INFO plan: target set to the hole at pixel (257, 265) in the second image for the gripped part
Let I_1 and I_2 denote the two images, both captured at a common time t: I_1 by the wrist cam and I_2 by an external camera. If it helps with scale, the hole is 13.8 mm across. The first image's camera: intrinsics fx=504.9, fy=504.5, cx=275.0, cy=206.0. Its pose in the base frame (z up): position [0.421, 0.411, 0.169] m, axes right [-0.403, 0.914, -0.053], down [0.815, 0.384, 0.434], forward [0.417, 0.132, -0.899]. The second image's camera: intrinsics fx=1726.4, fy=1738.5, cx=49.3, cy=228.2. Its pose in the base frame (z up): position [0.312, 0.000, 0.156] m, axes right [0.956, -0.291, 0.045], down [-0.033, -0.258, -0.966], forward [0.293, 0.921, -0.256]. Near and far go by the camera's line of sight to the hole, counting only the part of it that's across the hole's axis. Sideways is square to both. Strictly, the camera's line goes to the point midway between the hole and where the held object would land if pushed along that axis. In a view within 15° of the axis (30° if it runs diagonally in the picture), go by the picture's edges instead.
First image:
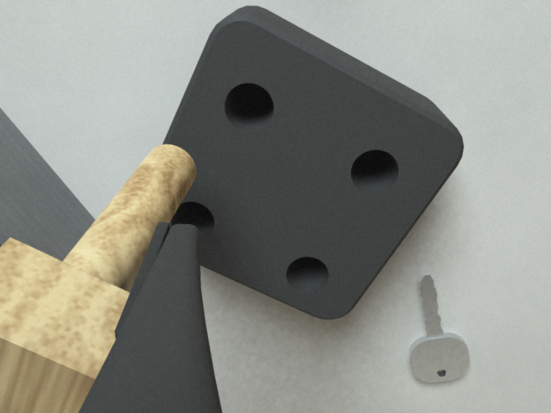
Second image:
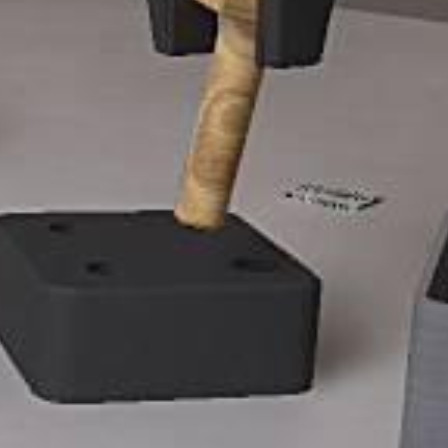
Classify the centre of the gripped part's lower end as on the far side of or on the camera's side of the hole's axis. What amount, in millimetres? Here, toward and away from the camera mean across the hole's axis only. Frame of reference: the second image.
18.4 mm to the camera's side

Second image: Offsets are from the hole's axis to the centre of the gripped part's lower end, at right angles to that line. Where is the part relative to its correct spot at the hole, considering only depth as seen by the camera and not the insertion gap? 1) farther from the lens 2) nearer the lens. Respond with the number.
2

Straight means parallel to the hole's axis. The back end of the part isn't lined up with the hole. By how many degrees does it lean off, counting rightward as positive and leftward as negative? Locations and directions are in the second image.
+10°

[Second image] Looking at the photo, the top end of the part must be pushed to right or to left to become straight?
left

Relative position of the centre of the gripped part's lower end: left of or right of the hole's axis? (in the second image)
left

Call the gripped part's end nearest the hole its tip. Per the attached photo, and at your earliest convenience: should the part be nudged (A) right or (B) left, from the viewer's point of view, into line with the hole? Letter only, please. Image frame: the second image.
A

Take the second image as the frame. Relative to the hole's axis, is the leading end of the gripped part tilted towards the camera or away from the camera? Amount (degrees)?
2° towards

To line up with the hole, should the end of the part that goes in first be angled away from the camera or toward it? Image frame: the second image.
away
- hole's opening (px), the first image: [192, 221]
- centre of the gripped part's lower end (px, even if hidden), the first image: [173, 164]
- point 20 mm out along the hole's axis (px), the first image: [178, 254]
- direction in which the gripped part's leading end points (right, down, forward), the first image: [0.17, -0.55, 0.82]
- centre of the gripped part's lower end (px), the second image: [197, 222]
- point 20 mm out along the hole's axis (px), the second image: [263, 192]
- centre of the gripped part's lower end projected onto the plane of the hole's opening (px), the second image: [193, 279]
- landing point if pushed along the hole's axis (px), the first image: [185, 146]

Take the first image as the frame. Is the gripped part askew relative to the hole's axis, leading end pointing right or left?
right

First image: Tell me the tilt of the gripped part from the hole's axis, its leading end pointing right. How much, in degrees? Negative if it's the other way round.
2

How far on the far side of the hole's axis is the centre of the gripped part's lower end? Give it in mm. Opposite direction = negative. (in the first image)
-21.6

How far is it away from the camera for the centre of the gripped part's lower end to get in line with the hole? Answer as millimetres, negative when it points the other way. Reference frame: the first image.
21.6
